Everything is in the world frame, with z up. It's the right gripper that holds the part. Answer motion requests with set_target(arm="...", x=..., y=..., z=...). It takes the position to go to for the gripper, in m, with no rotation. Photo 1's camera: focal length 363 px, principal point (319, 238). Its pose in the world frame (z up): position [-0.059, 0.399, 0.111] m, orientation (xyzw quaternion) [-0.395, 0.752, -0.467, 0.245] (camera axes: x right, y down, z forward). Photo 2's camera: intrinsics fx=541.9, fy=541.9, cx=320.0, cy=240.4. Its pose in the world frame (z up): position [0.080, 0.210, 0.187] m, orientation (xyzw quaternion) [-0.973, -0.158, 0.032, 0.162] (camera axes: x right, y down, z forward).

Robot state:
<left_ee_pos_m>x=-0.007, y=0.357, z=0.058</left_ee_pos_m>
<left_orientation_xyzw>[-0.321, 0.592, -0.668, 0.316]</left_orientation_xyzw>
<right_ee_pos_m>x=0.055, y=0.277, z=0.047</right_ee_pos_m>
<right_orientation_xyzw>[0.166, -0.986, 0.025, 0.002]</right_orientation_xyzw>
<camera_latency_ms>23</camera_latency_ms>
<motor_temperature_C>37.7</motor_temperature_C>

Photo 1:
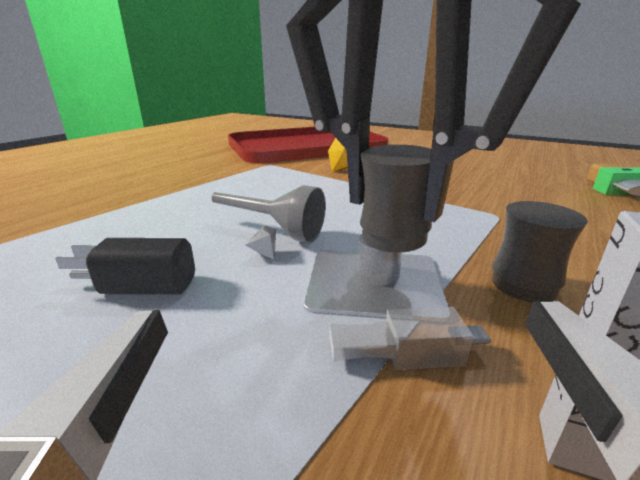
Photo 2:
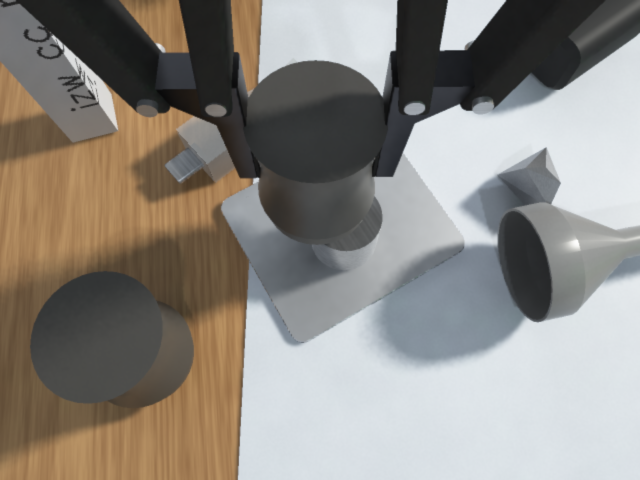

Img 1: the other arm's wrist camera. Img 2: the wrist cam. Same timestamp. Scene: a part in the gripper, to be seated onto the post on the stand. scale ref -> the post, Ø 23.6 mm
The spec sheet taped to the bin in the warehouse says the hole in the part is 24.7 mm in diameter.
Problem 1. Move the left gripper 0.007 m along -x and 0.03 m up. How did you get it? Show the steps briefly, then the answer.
Now at x=-0.007, y=0.357, z=0.058
Move by x=-0.007, y=0.000, z=0.030
x: -0.007 - 0.007 = -0.014
y: 0.357 + 0.000 = 0.357
z: 0.058 + 0.030 = 0.088
=> set_target(arm="left", x=-0.014, y=0.357, z=0.088)
